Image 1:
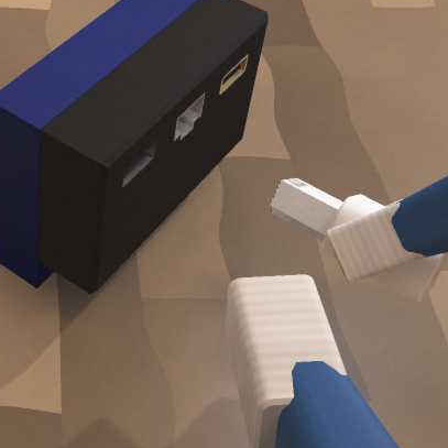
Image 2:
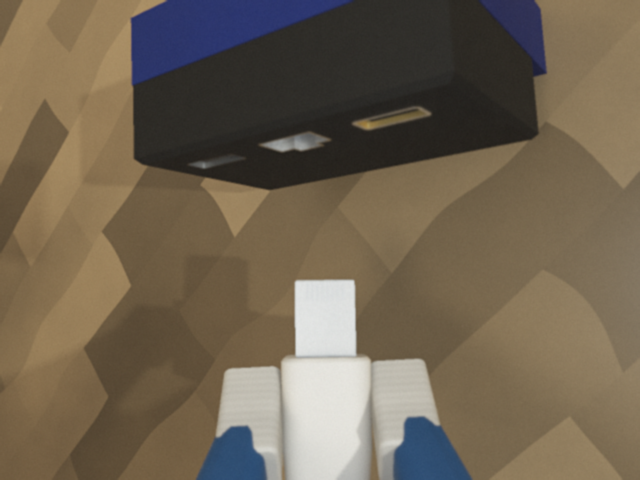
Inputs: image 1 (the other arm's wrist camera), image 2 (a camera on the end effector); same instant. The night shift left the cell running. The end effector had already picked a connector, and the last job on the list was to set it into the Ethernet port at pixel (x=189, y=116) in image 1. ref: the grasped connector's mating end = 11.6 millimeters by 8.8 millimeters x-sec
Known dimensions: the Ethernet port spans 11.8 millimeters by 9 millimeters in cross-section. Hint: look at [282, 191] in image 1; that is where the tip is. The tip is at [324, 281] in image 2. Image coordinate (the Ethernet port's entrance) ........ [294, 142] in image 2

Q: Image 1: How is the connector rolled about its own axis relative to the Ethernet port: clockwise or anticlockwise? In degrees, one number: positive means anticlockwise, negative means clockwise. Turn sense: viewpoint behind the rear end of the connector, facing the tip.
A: -34.8

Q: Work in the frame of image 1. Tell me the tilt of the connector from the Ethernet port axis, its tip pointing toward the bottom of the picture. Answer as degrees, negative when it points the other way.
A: 0.0

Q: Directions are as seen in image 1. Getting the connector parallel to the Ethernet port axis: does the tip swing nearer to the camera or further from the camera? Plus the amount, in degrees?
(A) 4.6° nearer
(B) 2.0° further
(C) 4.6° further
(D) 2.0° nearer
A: D

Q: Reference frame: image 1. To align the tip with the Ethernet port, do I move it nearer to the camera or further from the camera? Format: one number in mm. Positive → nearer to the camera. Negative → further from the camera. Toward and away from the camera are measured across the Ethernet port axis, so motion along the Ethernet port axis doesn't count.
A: 5.6

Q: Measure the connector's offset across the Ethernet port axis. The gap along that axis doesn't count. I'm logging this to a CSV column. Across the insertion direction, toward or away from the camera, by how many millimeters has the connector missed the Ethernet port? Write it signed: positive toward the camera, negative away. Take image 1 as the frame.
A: -5.6

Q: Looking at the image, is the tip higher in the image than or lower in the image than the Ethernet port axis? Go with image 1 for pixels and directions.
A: lower

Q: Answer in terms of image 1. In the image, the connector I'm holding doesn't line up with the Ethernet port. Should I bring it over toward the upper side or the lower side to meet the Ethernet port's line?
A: upper
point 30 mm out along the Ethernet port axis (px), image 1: [299, 173]
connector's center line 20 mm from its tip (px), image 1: [360, 232]
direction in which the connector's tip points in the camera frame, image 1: [-0.77, -0.42, 0.48]
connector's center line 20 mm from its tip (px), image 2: [326, 381]
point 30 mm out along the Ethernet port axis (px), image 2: [301, 294]
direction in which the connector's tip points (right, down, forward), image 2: [-0.02, -0.99, 0.12]
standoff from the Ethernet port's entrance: 27.3 mm
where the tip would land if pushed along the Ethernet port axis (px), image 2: [318, 149]
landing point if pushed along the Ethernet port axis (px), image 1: [185, 139]
